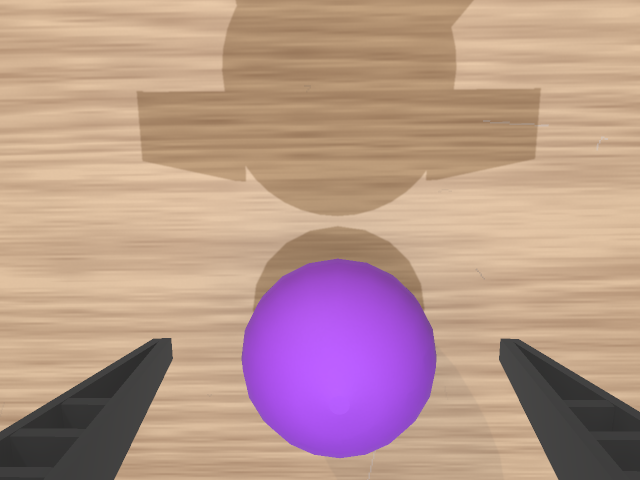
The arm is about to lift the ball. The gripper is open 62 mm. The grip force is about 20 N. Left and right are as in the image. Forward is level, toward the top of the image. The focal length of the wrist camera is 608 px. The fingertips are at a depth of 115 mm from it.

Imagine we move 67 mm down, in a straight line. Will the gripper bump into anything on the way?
No.

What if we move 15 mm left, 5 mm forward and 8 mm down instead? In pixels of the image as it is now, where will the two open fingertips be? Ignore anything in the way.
(106, 305) and (414, 305)
